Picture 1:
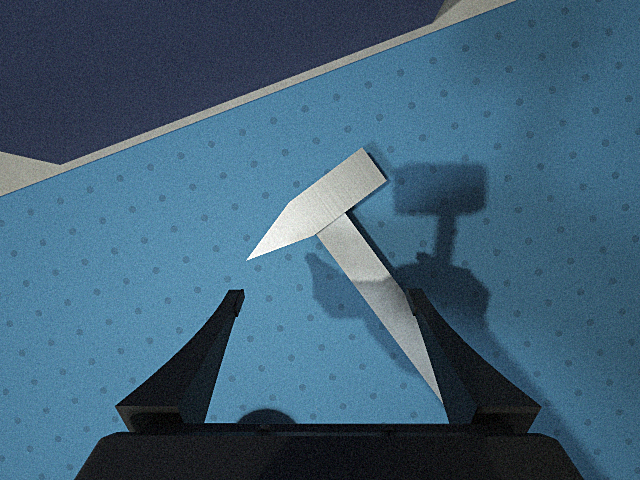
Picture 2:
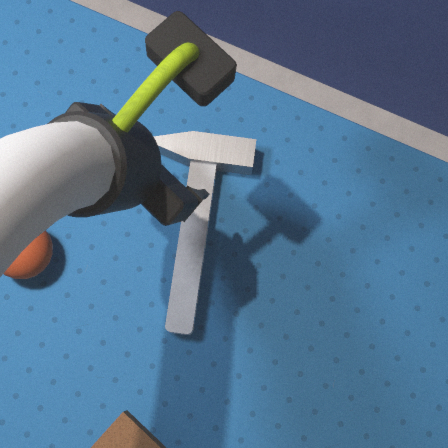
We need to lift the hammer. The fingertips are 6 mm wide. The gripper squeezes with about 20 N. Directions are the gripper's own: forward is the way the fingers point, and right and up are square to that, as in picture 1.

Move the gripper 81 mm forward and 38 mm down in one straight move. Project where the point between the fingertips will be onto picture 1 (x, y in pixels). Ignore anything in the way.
(324, 267)

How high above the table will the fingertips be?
12 mm

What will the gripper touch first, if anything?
The hammer
